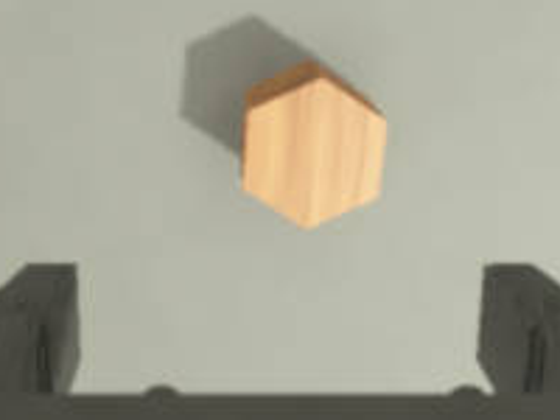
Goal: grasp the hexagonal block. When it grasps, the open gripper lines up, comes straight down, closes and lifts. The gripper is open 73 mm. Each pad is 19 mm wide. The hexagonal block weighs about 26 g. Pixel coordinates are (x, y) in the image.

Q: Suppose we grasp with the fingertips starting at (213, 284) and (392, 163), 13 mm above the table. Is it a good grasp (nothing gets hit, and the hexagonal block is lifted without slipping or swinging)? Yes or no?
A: No
